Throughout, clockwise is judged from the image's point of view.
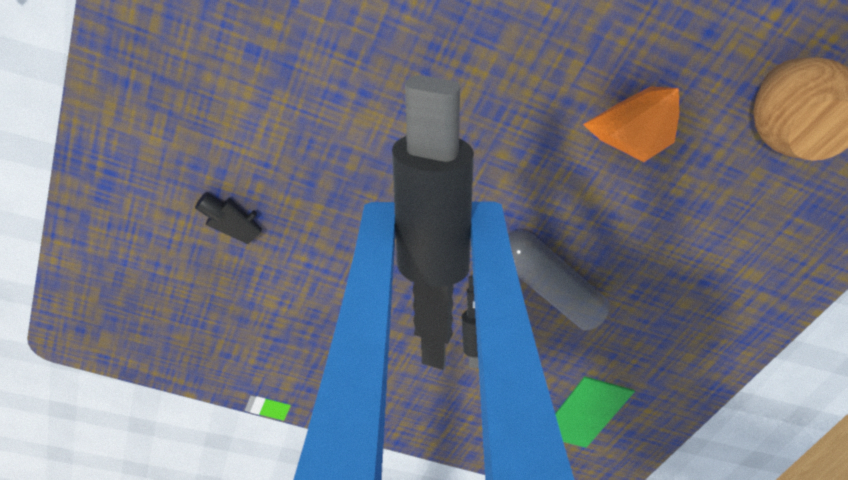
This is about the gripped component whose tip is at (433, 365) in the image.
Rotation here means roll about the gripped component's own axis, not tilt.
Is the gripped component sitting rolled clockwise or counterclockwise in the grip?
Clockwise
